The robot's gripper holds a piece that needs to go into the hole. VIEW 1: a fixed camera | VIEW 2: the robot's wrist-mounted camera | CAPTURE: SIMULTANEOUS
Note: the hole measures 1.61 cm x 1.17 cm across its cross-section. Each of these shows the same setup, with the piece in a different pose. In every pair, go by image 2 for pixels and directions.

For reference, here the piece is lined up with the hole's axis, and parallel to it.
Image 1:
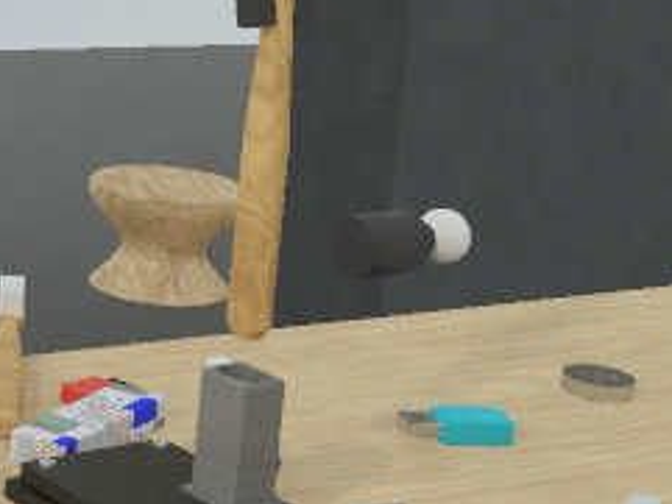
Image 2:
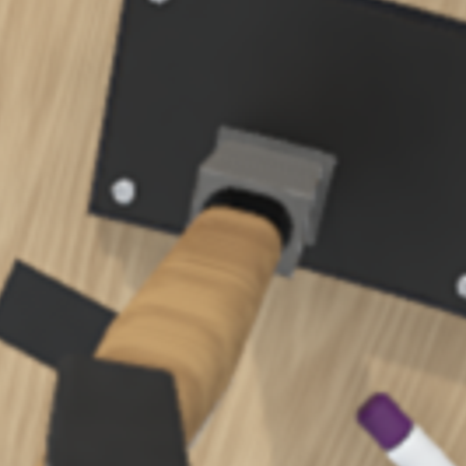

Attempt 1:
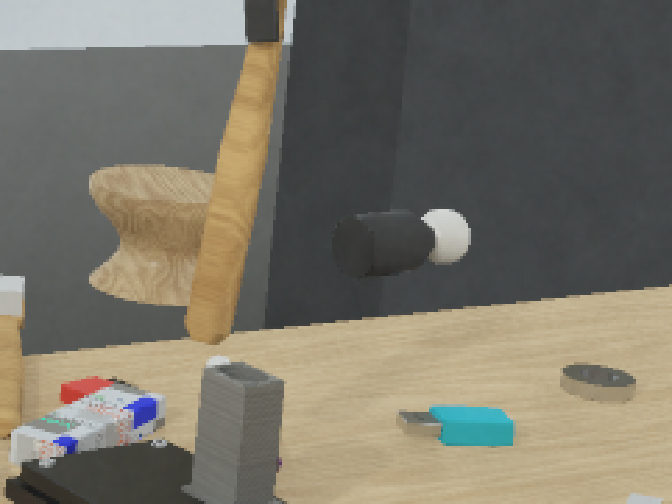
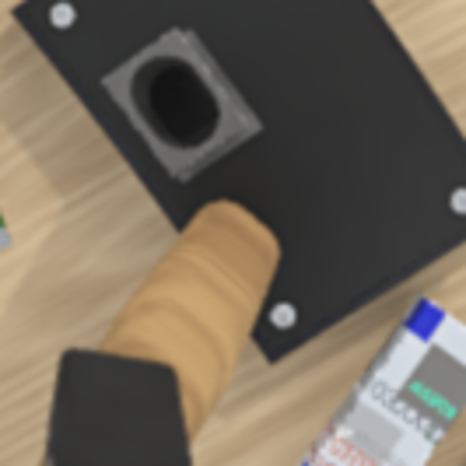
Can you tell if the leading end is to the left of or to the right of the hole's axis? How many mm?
Right, 11 mm

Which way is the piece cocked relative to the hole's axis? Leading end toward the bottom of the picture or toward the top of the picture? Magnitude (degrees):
Up, 7.2 degrees

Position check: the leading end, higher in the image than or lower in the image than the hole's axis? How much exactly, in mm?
Lower, 21 mm

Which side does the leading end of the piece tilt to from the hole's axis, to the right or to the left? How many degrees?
Right, 6.6 degrees

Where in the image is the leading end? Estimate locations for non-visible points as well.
[238, 237]

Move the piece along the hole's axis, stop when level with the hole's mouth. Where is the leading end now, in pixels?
[238, 236]

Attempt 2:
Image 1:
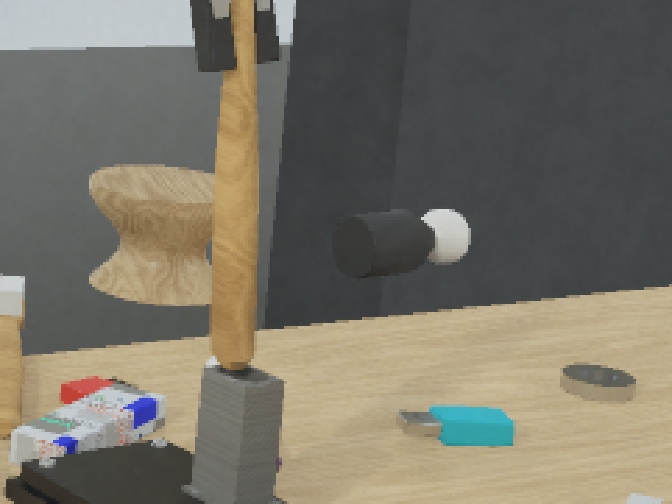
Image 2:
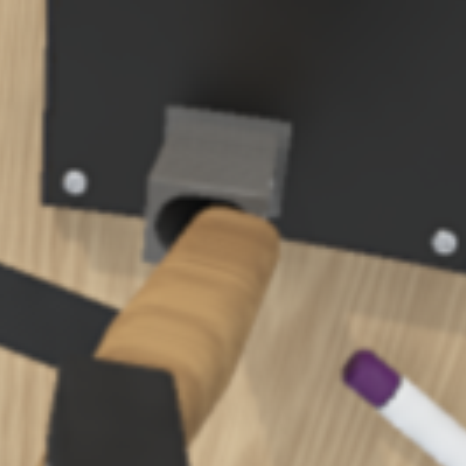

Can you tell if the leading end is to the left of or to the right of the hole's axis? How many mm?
Right, 5 mm

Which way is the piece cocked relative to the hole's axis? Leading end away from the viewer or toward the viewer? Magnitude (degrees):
Away, 7.7 degrees

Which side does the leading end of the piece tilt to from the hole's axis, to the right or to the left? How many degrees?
Right, 4.8 degrees

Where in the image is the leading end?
[238, 237]

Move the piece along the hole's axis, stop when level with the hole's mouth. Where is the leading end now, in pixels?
[238, 235]

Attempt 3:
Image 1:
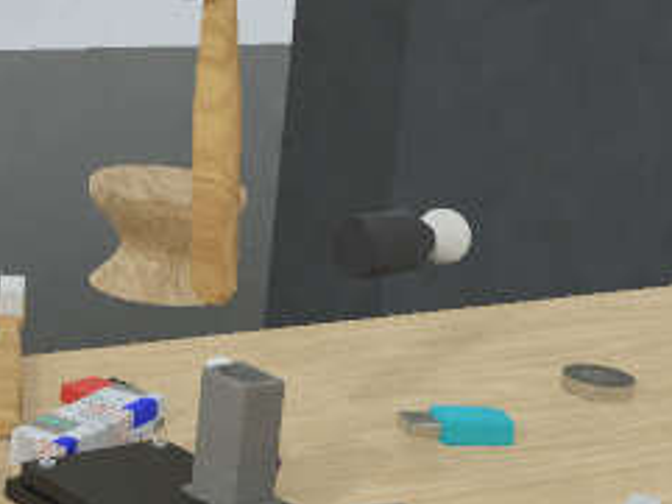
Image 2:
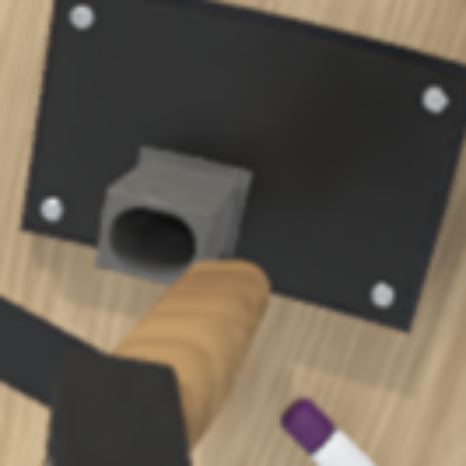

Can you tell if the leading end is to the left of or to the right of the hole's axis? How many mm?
Right, 16 mm

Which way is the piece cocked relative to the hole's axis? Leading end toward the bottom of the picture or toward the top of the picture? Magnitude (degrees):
Down, 5.1 degrees

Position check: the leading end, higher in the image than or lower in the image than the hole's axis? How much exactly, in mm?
Lower, 2 mm

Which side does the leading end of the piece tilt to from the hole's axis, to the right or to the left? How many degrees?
Left, 0.6 degrees

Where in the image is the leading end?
[227, 288]

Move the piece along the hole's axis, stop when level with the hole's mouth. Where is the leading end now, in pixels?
[240, 262]

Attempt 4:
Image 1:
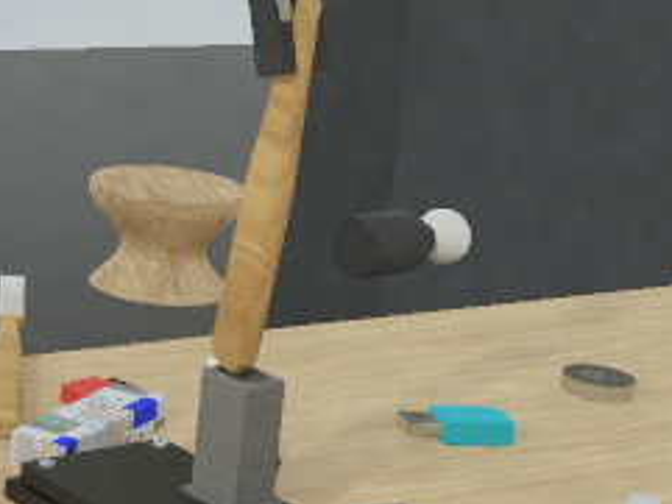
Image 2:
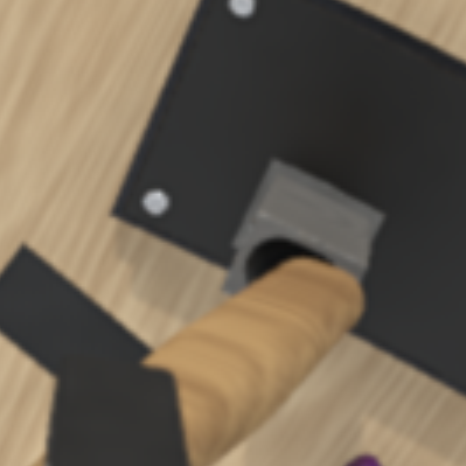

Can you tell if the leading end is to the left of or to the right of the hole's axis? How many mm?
Right, 5 mm

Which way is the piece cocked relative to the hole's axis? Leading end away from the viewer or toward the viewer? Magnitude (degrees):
Away, 2.9 degrees

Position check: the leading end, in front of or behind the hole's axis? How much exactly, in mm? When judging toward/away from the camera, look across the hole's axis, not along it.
0 mm

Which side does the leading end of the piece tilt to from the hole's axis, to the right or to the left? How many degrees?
Right, 9.6 degrees

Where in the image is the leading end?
[322, 291]

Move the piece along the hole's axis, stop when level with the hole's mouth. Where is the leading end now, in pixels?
[322, 289]

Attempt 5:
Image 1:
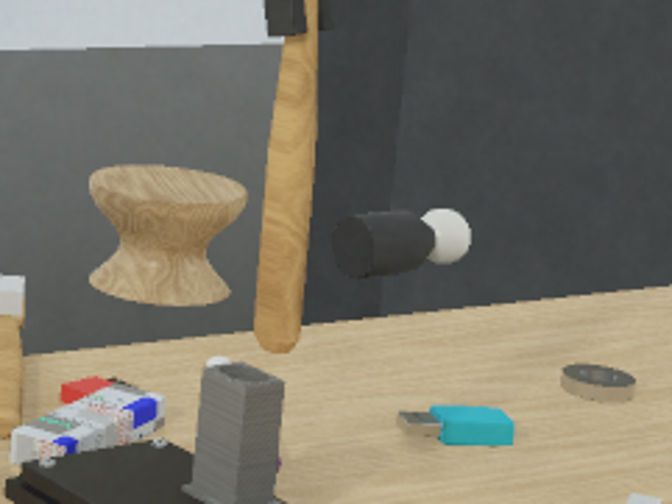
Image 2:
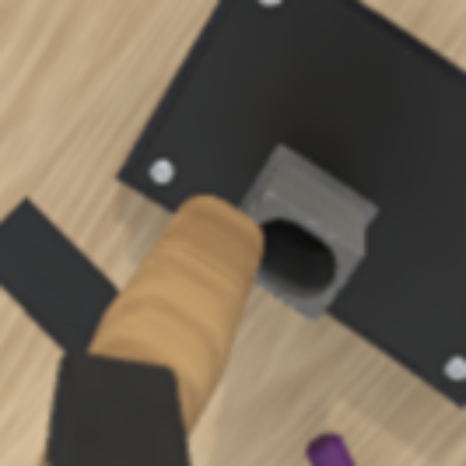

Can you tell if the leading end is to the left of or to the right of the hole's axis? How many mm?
Left, 11 mm

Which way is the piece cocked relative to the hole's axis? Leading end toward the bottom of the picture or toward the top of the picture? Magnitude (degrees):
Up, 0.3 degrees

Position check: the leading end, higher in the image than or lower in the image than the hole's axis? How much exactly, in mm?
Higher, 6 mm

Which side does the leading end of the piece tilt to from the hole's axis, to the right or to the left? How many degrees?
Left, 0.9 degrees

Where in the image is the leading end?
[221, 229]

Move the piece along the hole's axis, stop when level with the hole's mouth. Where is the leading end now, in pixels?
[229, 215]
